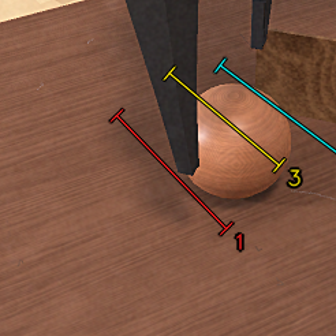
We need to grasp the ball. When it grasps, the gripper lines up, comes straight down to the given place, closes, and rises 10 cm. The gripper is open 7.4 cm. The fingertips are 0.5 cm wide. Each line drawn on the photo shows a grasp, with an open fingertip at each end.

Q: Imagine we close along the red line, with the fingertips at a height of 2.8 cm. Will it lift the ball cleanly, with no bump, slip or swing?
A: No.
